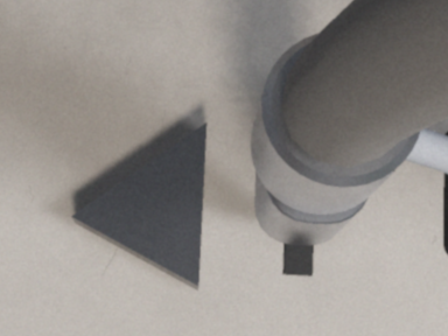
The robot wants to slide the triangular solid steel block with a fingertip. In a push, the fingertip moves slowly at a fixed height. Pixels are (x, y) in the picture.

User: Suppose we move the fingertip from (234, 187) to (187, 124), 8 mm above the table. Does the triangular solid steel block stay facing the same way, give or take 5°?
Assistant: No.
